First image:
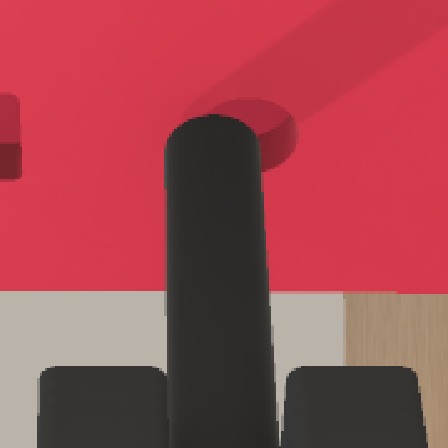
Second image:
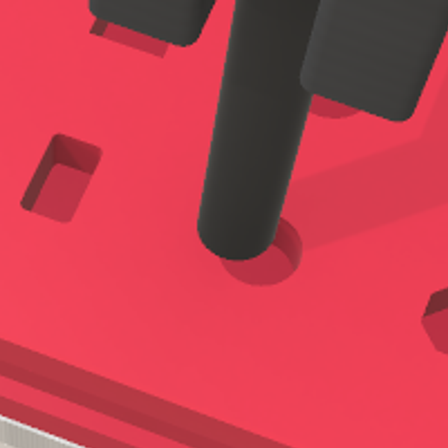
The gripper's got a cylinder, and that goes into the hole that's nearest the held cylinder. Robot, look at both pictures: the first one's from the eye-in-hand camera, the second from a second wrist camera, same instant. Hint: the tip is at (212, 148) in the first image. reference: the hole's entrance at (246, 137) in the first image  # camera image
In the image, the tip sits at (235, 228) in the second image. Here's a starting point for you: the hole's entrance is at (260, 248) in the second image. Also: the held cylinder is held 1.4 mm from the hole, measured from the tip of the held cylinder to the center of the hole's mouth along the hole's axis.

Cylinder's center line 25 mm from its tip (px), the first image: (221, 401)
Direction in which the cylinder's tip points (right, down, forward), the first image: [0.08, -0.68, 0.73]
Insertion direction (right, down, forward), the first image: [0.08, -0.68, 0.72]
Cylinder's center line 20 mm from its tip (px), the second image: (272, 64)
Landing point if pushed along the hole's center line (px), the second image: (233, 237)
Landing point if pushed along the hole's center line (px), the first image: (211, 135)

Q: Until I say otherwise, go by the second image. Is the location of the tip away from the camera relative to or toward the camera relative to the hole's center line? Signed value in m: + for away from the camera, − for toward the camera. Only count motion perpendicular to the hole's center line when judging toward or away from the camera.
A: 0.0005

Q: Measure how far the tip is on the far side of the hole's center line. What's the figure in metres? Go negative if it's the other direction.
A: 0.0005
